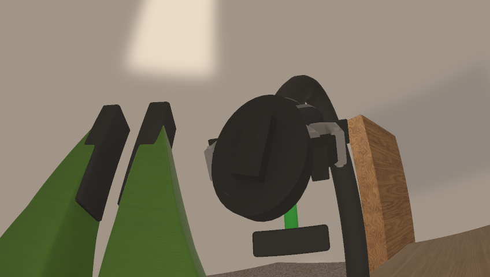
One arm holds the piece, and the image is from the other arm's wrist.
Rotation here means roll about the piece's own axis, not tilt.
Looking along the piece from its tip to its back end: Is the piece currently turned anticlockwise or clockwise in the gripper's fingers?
Clockwise
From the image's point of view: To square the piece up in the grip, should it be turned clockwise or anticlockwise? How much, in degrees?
16 deg anticlockwise
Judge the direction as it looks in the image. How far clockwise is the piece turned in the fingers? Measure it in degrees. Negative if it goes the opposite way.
16
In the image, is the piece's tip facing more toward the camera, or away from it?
Toward
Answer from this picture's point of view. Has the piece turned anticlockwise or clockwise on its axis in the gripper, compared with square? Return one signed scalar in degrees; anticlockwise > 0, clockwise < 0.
-16
